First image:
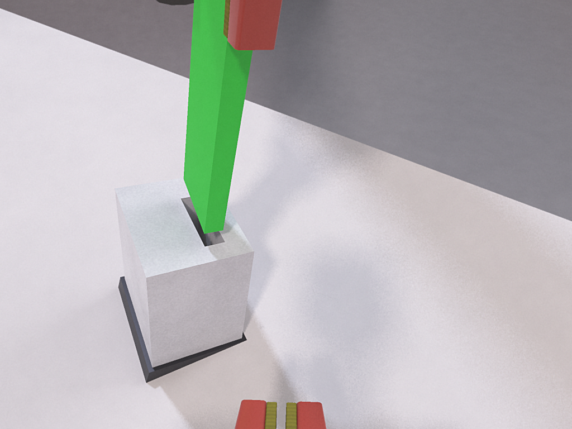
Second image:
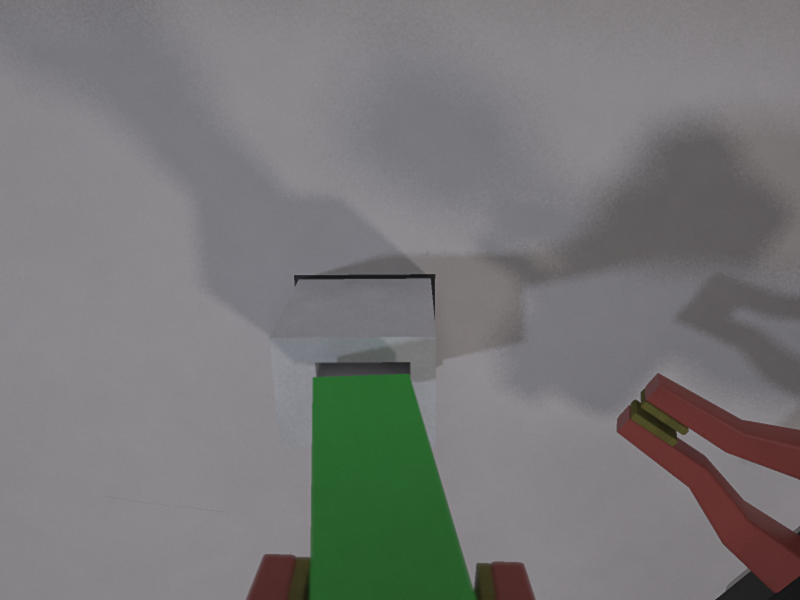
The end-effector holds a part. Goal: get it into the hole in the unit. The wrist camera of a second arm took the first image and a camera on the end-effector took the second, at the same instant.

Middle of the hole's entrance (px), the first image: [201, 219]
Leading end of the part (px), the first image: [202, 204]
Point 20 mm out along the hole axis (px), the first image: [203, 174]
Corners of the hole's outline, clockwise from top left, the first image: [180, 198], [199, 195], [225, 242], [204, 246]
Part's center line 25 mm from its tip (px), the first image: [208, 150]
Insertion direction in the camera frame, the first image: [-0.15, 0.76, 0.63]
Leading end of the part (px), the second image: [361, 385]
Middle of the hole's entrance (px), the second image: [363, 373]
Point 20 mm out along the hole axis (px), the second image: [357, 409]
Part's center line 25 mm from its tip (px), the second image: [368, 435]
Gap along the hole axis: 7.2 mm
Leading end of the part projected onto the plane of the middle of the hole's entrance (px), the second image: [363, 373]
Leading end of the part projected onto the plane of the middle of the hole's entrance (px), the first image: [201, 219]
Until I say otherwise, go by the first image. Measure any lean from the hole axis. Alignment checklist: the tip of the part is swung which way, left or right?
left
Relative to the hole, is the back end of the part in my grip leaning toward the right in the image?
Yes
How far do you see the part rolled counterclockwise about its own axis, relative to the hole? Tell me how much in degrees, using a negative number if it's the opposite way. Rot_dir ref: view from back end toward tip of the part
-2
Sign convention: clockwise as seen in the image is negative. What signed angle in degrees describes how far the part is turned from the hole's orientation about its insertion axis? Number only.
-2
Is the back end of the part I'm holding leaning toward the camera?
Yes.
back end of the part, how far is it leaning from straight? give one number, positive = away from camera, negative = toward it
-8°
